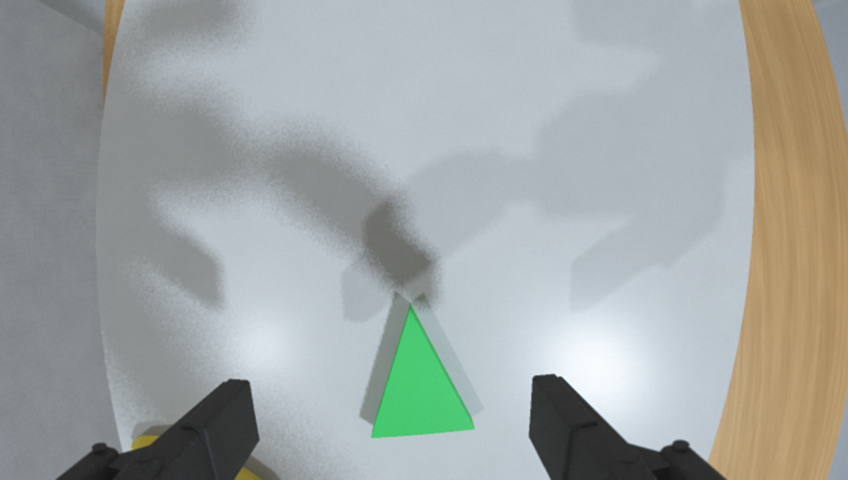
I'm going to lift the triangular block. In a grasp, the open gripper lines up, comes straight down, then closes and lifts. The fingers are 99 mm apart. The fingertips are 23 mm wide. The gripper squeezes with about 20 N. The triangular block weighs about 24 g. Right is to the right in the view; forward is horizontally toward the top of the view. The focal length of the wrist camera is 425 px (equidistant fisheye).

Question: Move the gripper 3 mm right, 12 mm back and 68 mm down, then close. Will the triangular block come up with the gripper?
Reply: Yes.
